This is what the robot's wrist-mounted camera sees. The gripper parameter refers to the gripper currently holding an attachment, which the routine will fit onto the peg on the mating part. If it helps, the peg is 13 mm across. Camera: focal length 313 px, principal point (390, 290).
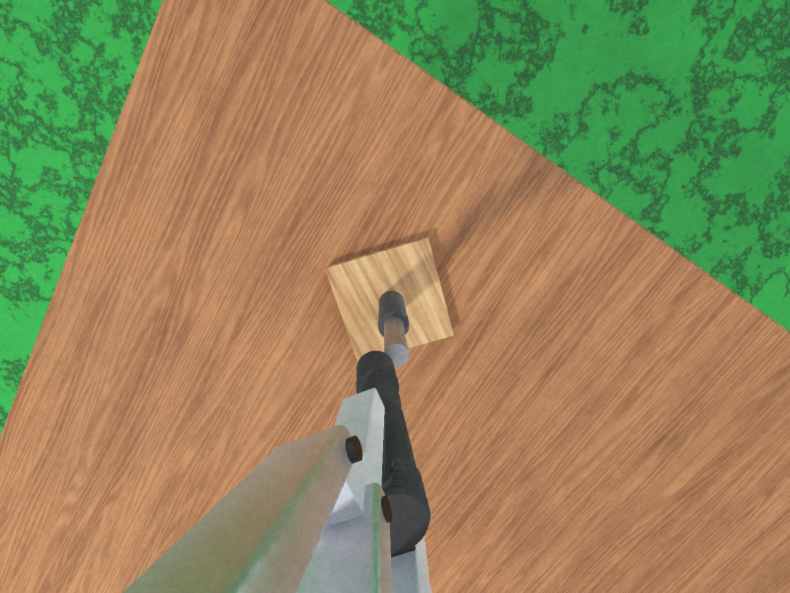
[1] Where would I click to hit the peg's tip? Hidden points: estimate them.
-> (396, 355)

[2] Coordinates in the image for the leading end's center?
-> (375, 368)

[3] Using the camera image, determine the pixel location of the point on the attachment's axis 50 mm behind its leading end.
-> (382, 426)

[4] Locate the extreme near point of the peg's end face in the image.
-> (396, 343)

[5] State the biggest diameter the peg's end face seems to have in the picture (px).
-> 25 px

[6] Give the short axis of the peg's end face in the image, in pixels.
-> 23 px

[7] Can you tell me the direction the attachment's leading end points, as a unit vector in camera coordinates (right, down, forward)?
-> [-0.10, -0.19, 0.98]

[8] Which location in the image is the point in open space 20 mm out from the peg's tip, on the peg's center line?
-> (398, 374)

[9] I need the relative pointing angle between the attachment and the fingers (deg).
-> 6°

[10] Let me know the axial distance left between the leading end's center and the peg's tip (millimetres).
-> 1.2 mm

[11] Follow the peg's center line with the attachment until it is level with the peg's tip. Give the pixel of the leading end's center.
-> (375, 367)

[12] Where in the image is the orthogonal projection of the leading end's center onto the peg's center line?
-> (396, 356)

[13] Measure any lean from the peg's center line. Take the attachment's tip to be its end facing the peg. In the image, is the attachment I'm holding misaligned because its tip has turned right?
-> No

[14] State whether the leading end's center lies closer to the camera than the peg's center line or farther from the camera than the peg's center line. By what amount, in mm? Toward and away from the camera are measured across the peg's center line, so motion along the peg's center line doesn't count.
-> farther, 6.5 mm

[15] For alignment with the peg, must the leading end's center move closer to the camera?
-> yes

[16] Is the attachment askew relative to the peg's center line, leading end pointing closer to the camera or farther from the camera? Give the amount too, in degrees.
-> farther, 3°
